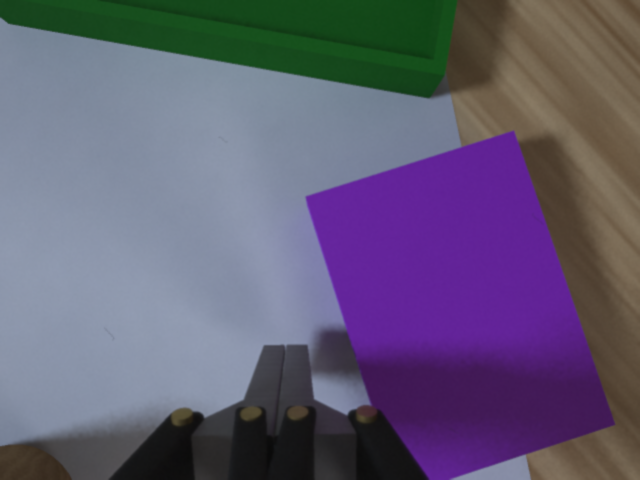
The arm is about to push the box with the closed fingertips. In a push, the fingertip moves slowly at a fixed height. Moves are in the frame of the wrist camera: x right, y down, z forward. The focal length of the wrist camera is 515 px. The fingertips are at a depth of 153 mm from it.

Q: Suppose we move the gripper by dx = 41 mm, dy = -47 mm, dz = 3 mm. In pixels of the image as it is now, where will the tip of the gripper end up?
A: (421, 209)

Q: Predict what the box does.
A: It slides, and turns clockwise by about 40° (seen from above).

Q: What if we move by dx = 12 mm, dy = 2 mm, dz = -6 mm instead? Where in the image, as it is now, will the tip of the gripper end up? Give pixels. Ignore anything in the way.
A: (326, 378)

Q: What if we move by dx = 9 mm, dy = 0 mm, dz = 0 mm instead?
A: (317, 367)
